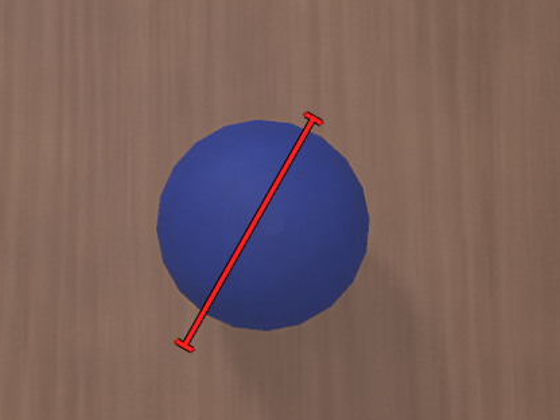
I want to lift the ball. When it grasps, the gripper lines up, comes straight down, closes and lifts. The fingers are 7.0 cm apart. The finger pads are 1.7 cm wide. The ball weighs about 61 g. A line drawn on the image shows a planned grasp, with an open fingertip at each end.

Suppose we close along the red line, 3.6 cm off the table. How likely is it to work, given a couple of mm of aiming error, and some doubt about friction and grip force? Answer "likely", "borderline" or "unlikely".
likely
